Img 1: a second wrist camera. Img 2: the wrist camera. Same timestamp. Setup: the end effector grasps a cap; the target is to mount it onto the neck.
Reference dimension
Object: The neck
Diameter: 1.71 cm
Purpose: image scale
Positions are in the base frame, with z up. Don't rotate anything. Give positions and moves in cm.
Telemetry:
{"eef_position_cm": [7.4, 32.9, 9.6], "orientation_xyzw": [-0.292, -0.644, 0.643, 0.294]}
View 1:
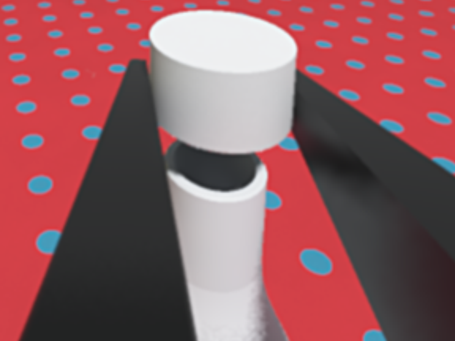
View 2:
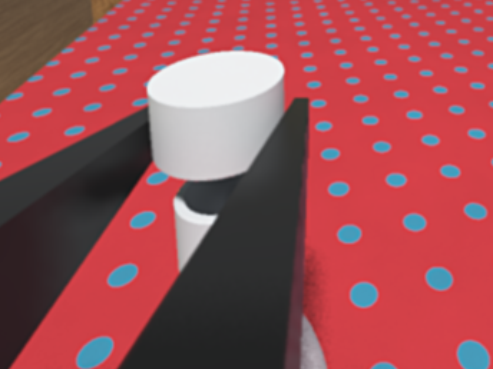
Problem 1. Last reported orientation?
[-0.292, -0.644, 0.643, 0.294]

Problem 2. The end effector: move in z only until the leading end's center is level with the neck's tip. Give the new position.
[7.4, 32.9, 8.6]

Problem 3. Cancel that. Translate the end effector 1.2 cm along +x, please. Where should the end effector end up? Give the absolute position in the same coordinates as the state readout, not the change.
[8.6, 32.9, 9.6]
